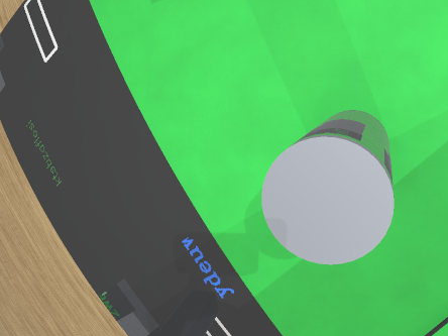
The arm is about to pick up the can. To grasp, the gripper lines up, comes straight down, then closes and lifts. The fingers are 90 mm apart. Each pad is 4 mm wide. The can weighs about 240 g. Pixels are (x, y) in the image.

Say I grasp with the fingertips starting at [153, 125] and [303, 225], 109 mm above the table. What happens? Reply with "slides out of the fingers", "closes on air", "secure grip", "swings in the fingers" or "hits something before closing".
hits something before closing
